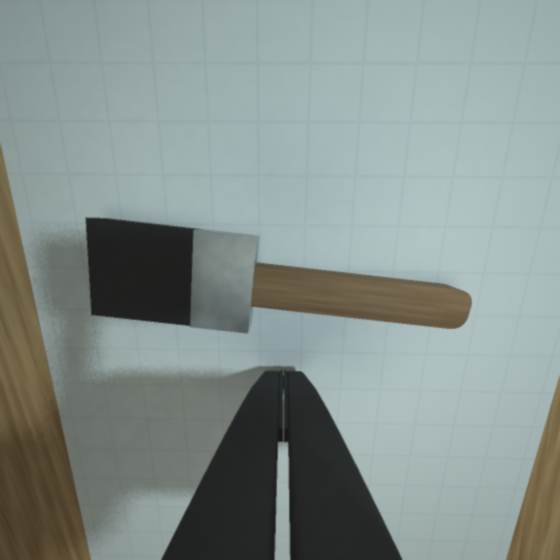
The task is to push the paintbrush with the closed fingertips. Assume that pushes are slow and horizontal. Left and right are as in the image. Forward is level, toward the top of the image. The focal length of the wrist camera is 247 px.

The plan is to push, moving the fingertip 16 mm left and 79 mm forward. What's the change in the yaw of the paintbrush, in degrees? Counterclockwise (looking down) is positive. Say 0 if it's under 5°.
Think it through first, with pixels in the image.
The push goes from [283, 374] to [247, 208].
In the image, it goes mostly up.
The center of mass is at [248, 283].
The push's line passes right of the center of mass.
Pushing up, right of the center of mass, turns it counterclockwise.
Answer: 23
